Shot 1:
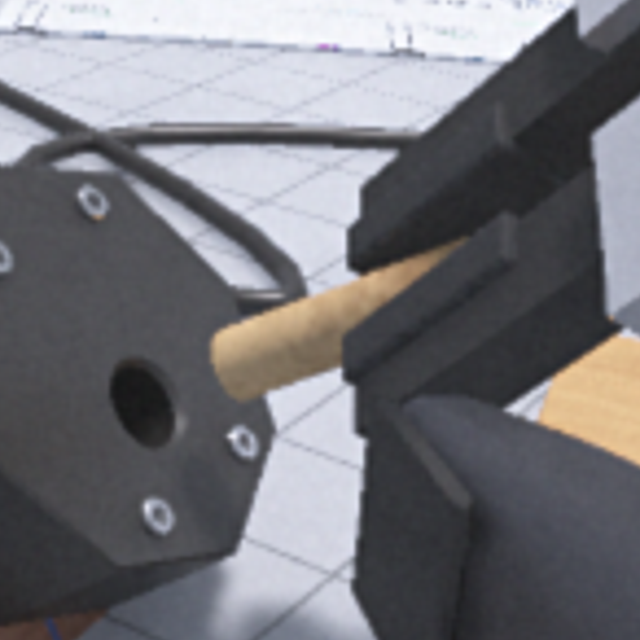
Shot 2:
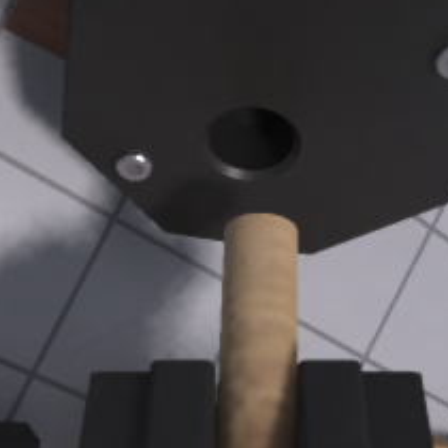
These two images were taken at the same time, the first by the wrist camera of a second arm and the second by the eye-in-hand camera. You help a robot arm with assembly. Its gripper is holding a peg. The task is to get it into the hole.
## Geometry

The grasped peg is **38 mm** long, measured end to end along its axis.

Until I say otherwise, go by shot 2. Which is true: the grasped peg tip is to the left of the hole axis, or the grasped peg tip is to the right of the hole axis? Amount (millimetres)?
right, 1.4 mm
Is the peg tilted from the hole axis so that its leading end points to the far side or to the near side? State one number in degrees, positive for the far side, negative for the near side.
-9
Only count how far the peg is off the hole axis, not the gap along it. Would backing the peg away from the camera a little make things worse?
Yes
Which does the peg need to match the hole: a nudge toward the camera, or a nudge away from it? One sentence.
It needs a nudge toward the camera.
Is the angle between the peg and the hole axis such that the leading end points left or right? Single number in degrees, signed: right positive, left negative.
1
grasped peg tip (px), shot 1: x=233, y=365
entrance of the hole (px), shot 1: x=148, y=404
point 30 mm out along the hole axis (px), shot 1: x=328, y=306
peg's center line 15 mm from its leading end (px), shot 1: x=338, y=327
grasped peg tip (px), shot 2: x=261, y=232
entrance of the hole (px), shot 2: x=251, y=145
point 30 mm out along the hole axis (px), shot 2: x=247, y=343
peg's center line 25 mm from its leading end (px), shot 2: x=256, y=429
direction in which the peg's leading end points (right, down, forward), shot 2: [0.02, -0.91, 0.40]
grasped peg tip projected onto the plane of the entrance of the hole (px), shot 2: x=261, y=158
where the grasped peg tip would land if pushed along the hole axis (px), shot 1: x=162, y=403
